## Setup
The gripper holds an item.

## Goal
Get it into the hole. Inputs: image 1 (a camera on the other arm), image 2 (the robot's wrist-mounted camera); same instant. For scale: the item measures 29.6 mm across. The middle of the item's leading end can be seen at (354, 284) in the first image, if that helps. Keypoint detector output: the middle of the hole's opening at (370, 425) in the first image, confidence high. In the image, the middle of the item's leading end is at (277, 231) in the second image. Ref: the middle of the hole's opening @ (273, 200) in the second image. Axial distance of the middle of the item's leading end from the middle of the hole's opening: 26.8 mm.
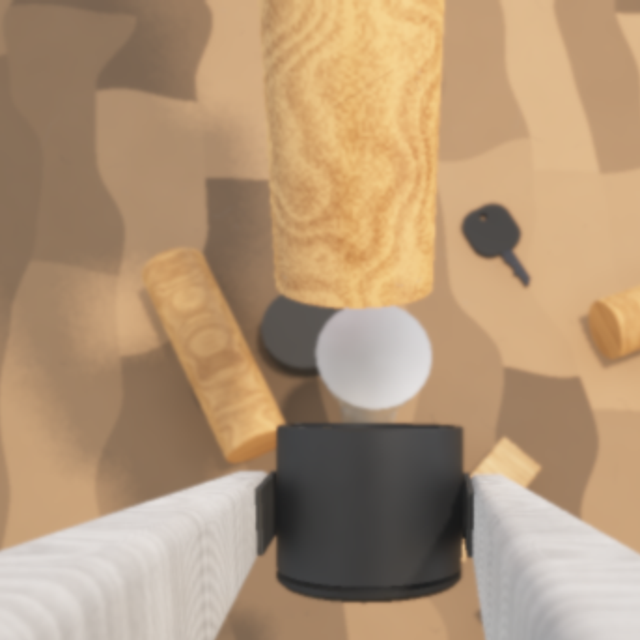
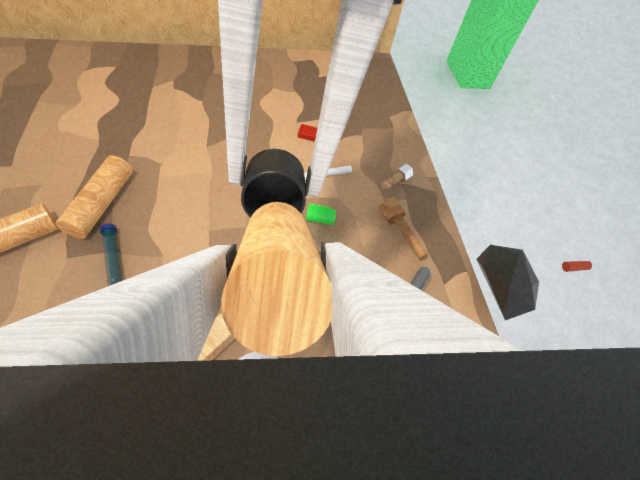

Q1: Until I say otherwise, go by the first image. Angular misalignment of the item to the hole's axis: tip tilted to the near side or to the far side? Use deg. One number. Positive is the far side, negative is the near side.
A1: 25
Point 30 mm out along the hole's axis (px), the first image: (371, 266)
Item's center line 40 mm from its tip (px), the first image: (352, 44)
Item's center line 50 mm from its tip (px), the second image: (277, 258)
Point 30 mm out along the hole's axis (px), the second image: (270, 232)
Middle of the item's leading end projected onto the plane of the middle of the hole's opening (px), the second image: (279, 203)
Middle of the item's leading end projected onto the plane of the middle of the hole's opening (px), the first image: (354, 425)

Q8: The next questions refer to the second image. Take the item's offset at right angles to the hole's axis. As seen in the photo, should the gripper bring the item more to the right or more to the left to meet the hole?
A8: It should bring it more to the left.

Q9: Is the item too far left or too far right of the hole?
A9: right
